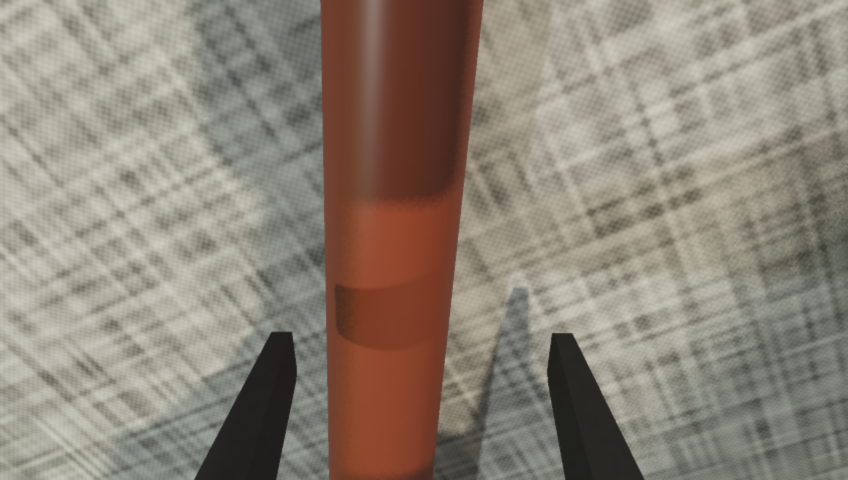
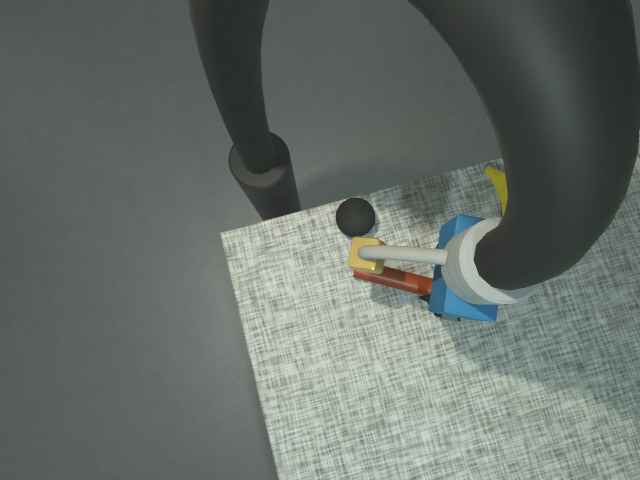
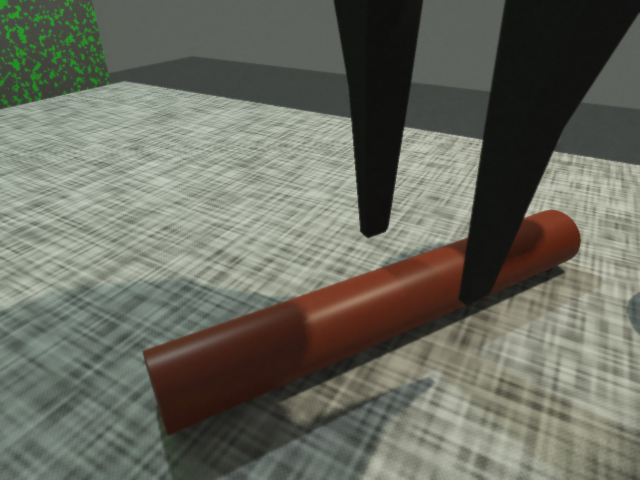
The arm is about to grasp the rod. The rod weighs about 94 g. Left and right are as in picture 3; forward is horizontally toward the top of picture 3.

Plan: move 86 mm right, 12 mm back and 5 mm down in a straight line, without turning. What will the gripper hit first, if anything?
Nothing
